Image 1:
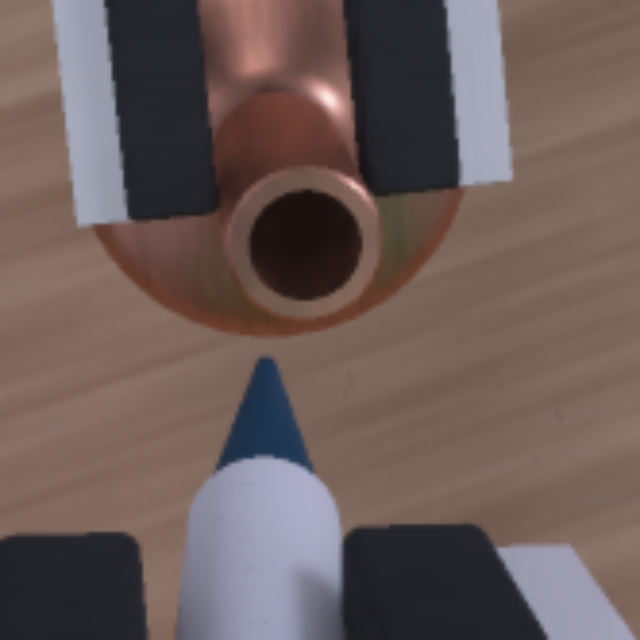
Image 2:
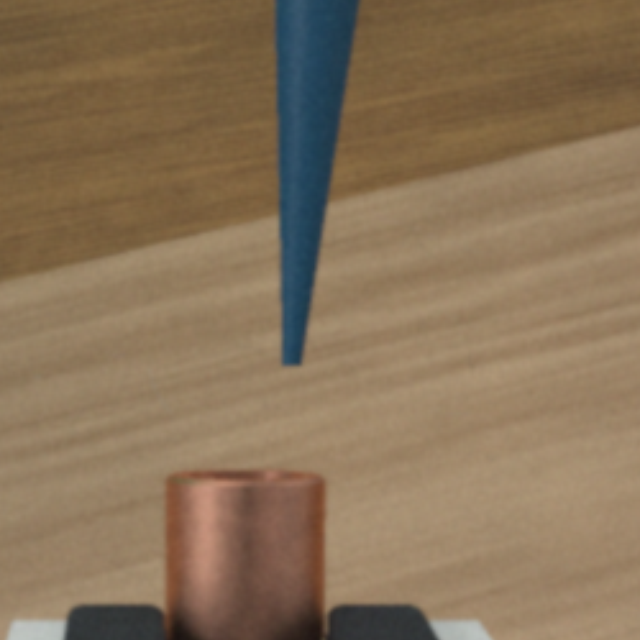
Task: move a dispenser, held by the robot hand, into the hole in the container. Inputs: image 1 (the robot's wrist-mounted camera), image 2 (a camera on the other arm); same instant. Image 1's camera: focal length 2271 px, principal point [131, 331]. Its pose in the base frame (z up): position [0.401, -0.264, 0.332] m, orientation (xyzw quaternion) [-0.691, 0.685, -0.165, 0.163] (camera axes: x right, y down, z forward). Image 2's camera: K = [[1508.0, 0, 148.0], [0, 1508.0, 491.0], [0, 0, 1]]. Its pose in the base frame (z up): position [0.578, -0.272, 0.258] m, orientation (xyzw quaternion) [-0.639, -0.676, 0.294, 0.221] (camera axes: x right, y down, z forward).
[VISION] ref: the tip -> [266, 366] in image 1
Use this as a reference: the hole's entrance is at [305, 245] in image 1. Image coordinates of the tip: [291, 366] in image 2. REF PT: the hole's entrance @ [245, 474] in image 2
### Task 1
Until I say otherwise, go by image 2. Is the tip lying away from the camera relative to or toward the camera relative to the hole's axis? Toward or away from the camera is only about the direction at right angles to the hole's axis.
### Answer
away
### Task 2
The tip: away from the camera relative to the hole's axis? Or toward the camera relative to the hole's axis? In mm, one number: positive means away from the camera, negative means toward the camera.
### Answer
7.8
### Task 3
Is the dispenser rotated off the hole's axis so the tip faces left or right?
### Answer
left
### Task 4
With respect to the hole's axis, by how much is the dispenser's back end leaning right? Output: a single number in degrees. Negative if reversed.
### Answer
3.4
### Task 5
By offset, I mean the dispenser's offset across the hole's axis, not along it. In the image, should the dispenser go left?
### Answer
Yes
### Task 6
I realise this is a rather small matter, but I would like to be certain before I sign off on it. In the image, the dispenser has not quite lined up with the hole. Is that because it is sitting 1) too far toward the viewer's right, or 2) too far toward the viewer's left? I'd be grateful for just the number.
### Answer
1
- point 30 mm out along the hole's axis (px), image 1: [336, 341]
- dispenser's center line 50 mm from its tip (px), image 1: [262, 595]
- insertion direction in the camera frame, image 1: [0.00, -0.26, 0.97]
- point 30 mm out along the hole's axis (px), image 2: [247, 103]
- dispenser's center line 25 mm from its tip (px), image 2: [312, 71]
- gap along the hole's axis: 8.9 mm
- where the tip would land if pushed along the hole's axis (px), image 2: [291, 468]
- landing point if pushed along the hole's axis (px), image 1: [260, 337]
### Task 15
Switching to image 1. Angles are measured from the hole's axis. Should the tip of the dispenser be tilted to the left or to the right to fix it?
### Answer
The tip should be tilted to the left.
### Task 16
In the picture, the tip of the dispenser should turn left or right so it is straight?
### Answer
left
